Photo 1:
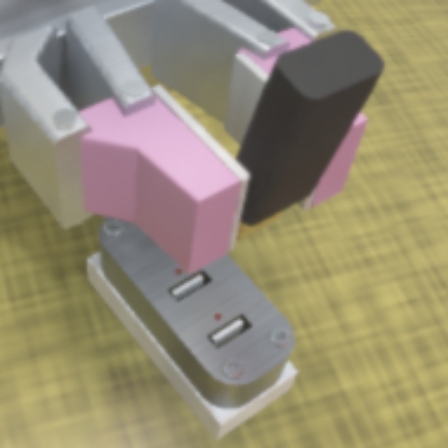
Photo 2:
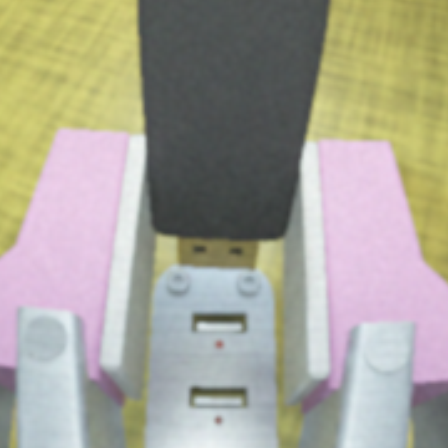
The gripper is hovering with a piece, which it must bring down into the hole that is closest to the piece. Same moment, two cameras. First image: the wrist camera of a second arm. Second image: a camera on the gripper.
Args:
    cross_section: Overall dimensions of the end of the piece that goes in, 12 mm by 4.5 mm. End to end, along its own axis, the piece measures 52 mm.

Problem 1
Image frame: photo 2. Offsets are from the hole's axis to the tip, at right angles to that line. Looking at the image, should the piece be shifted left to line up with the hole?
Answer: No

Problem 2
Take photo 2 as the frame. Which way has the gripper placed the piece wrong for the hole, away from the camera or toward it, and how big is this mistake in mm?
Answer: Toward the camera, 1.9 mm.

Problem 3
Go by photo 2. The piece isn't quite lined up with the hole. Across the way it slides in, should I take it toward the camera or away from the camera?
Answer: away

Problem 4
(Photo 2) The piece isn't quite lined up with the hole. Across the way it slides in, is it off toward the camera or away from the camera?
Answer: toward

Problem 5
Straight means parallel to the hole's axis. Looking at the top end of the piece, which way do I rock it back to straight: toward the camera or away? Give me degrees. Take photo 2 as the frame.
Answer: Toward the camera, 10.1°
